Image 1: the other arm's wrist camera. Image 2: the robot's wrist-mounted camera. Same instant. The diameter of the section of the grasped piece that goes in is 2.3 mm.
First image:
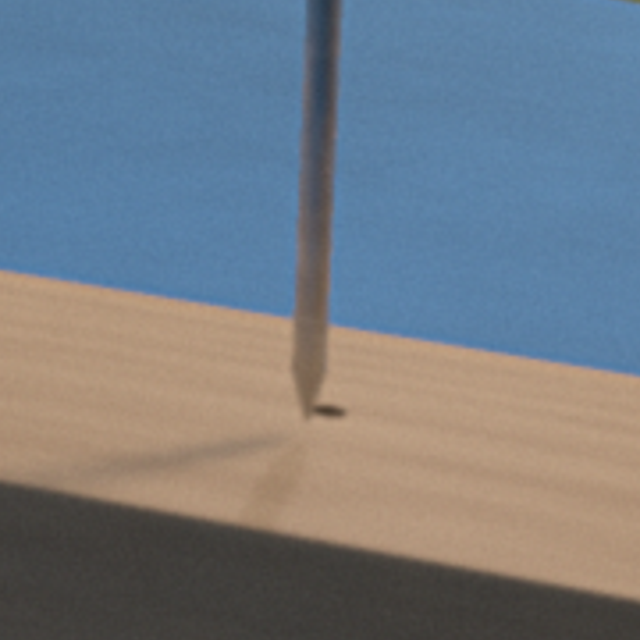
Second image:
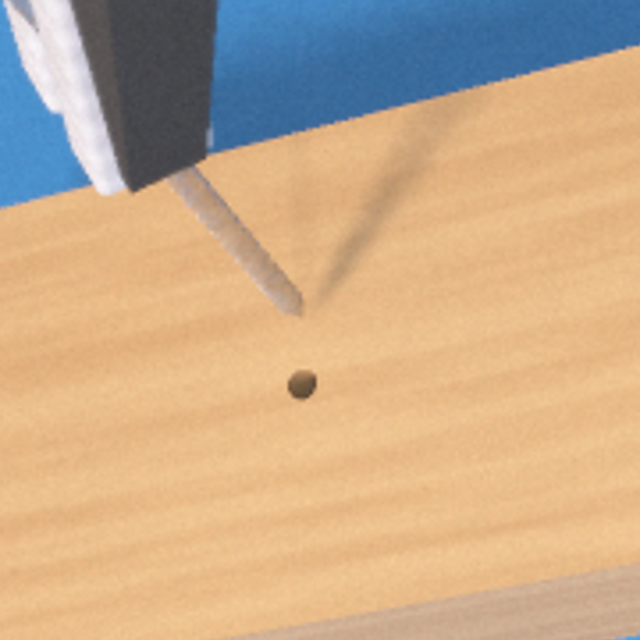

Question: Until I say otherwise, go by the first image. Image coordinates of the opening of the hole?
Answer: [328, 411]
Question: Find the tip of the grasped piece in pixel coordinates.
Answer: [306, 420]
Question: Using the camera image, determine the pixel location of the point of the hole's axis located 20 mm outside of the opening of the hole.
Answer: [371, 131]
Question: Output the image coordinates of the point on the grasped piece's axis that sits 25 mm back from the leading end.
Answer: [322, 53]
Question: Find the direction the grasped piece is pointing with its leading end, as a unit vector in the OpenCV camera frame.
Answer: [0.01, 0.93, 0.36]
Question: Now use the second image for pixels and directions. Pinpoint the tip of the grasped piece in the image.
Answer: [302, 316]
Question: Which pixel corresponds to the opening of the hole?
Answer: [302, 384]
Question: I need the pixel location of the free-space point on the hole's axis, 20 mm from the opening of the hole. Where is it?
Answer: [197, 311]
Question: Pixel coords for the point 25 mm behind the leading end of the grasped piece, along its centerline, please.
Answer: [197, 193]
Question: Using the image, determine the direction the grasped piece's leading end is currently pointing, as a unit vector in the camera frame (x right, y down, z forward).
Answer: [0.25, 0.38, 0.89]
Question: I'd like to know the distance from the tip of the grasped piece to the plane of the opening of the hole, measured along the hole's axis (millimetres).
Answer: 1 mm
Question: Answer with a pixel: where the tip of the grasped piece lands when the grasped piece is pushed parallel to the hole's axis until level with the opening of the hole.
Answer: [307, 320]
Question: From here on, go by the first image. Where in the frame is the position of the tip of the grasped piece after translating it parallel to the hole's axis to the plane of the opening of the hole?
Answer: [304, 435]
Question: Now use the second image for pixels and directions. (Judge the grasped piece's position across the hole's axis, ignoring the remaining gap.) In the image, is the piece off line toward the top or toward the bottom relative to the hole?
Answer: Toward the top
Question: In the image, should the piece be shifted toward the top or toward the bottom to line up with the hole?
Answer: Toward the bottom
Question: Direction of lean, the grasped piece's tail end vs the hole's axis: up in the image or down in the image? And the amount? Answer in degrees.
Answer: Up, 3 deg
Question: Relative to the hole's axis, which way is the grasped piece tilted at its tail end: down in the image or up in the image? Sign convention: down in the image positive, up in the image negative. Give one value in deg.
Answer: -3
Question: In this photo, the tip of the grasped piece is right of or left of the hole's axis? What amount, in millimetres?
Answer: 0 mm
